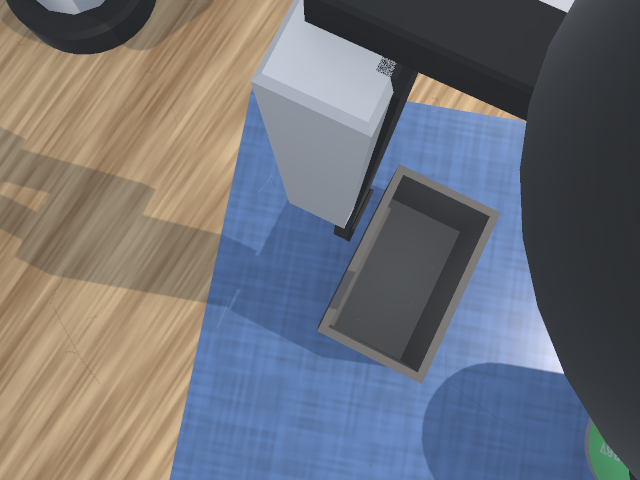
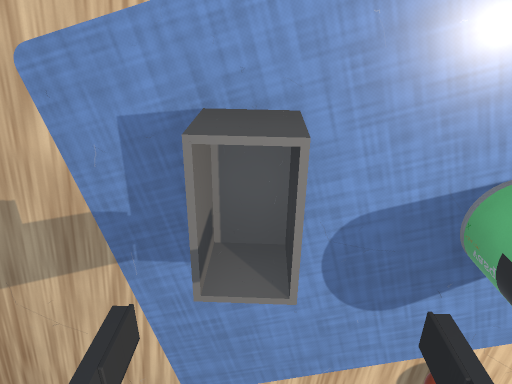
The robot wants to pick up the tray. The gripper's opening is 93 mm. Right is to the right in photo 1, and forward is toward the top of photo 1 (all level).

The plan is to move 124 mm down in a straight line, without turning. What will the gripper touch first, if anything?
The table
